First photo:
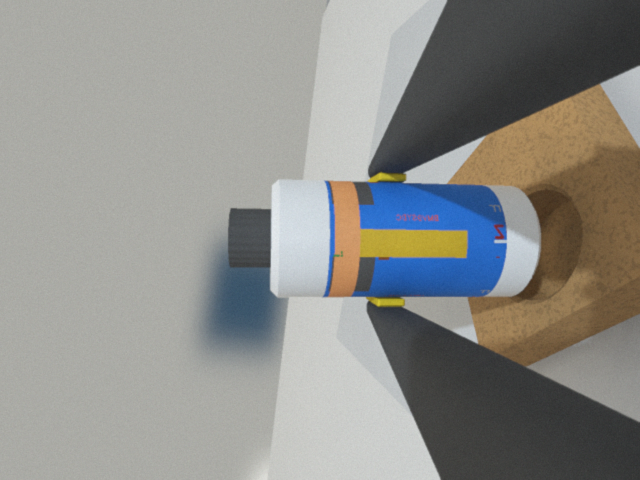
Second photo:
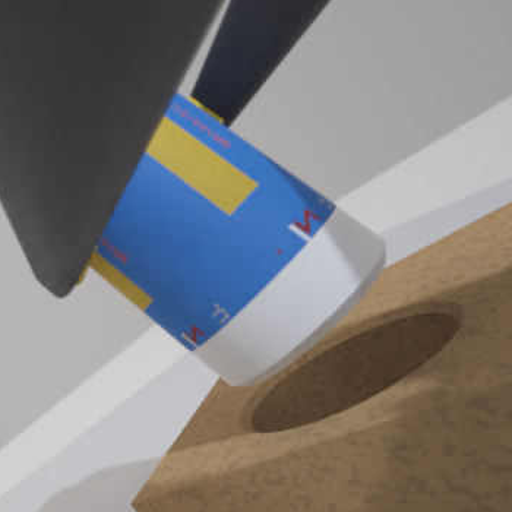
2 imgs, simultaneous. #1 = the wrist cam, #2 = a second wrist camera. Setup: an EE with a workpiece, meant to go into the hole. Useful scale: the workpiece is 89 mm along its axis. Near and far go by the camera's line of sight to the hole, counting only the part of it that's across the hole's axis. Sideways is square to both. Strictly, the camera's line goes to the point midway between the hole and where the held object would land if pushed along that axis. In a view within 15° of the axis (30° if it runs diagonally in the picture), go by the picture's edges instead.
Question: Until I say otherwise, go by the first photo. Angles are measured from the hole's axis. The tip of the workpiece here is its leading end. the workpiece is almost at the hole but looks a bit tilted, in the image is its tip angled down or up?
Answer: its tip is angled up.
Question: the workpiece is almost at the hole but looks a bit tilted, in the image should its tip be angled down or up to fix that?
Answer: its tip should be angled down.
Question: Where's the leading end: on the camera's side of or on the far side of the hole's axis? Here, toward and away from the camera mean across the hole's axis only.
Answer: Camera's side
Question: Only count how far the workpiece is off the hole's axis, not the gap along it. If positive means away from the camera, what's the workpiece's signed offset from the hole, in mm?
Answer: -2.8 mm
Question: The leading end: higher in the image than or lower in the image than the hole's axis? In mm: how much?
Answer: Lower, 0.4 mm
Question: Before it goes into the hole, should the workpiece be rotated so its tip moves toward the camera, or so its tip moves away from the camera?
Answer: It should be rotated so its tip moves away from the camera.
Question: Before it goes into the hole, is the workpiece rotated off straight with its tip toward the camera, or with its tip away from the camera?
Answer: It's rotated with its tip toward the camera.
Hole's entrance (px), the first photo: [530, 243]
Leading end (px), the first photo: [510, 241]
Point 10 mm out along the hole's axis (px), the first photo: [505, 239]
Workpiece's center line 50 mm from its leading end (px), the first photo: [358, 239]
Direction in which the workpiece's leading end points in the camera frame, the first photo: [0.99, 0.01, 0.12]
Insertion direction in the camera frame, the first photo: [0.95, 0.16, 0.26]
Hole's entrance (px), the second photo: [337, 366]
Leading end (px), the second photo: [309, 323]
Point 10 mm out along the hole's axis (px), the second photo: [302, 323]
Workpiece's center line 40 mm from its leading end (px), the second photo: [138, 189]
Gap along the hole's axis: 10.0 mm
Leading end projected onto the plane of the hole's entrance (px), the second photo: [346, 367]
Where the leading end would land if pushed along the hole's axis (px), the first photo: [536, 246]
